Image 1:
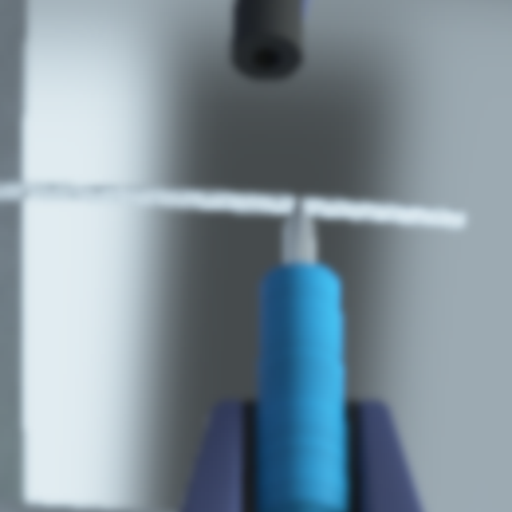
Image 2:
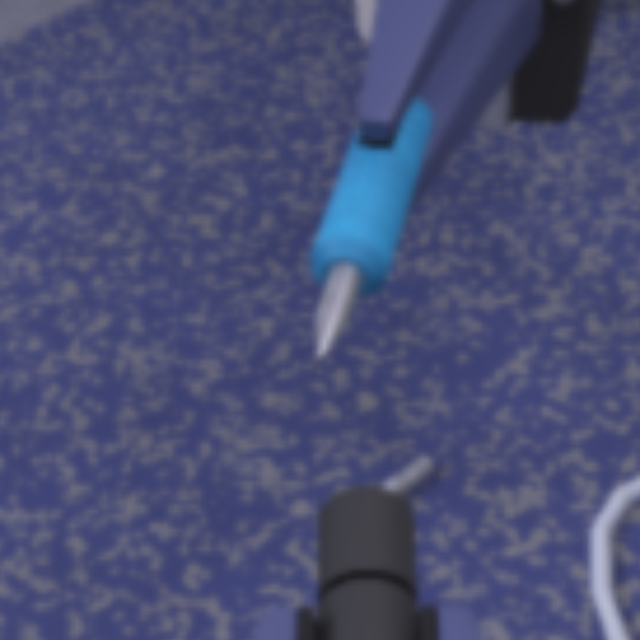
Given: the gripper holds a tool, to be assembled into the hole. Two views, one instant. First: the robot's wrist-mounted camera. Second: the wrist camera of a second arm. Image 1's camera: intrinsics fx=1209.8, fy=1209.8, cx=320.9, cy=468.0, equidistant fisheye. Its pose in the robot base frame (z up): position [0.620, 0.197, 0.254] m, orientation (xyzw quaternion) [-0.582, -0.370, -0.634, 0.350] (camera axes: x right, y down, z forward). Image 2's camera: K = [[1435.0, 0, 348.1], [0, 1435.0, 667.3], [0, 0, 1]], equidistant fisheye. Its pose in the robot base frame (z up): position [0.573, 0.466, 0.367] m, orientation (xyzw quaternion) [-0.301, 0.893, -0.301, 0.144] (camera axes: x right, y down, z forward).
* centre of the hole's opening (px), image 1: (266, 58)
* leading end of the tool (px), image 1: (298, 197)
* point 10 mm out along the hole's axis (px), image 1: (265, 108)
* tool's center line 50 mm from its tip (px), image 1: (301, 489)
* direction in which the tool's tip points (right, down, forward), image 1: [-0.02, -0.83, 0.56]
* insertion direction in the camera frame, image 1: [0.00, -0.92, 0.38]
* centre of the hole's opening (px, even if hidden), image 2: (366, 518)
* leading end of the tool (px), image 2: (319, 357)
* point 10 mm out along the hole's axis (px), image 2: (365, 456)
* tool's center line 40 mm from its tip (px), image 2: (379, 173)
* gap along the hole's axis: 22.4 mm
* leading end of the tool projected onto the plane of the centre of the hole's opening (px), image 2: (317, 489)
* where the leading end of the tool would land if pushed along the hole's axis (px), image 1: (299, 81)
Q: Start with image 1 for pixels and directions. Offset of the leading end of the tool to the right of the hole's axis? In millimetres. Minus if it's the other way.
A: 5.1
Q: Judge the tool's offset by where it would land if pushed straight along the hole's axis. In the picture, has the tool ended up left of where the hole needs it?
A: No
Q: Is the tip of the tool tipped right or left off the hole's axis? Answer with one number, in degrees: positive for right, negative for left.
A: 0
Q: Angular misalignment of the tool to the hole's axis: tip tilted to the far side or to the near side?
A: far side
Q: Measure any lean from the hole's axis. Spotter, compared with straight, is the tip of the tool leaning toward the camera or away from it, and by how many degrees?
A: Away from the camera, 12°
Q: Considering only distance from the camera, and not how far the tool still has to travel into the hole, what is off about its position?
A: It is too far from the camera
